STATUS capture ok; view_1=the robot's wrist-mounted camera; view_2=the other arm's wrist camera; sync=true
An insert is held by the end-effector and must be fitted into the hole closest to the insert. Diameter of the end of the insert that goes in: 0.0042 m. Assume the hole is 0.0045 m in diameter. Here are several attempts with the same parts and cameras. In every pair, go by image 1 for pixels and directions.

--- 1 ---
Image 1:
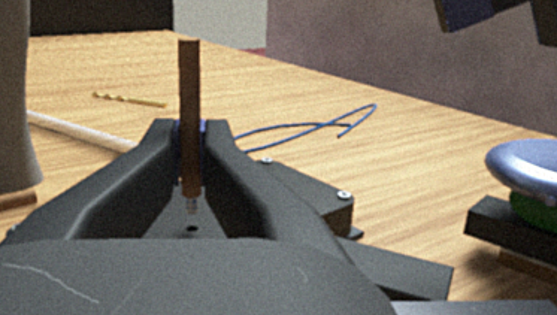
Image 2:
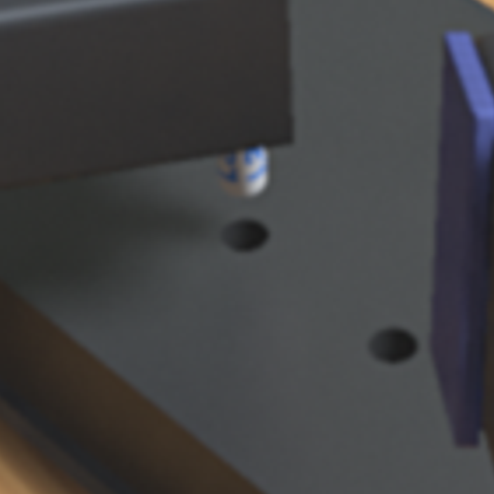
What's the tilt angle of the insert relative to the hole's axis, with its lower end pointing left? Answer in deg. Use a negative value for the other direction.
0

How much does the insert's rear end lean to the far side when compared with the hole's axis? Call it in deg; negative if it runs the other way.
0

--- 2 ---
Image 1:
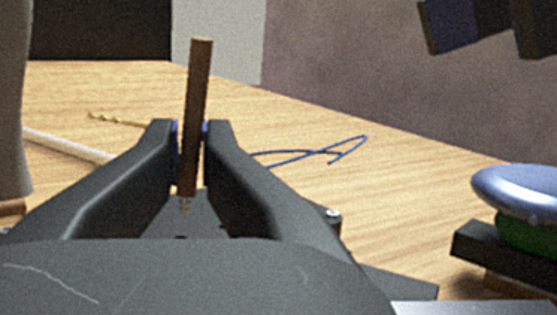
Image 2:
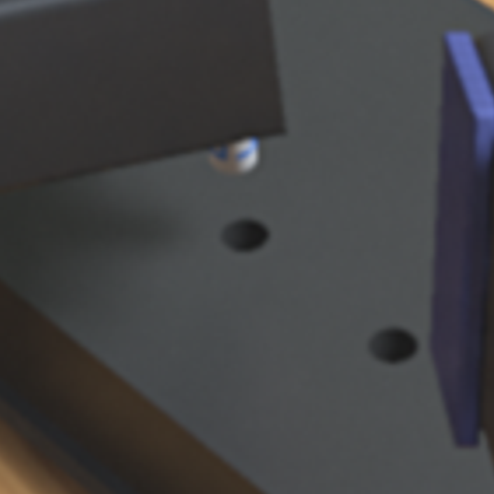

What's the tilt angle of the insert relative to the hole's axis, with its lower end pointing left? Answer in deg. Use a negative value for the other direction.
4

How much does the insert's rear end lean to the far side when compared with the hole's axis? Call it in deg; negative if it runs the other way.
-2

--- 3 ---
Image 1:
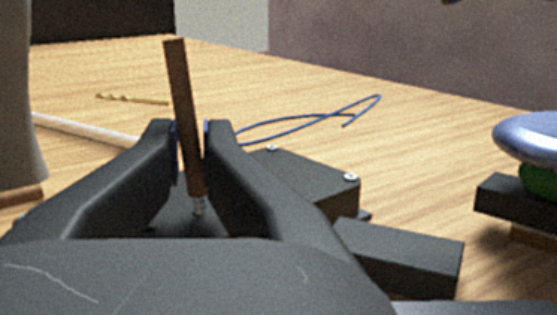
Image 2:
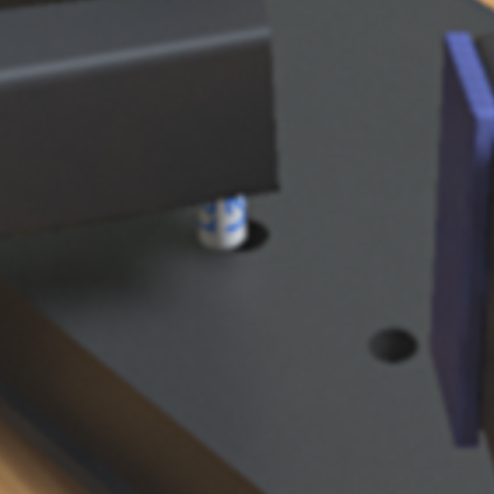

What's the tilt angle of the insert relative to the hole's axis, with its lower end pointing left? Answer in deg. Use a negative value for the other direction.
-6

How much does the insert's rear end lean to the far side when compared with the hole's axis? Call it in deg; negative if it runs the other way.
2
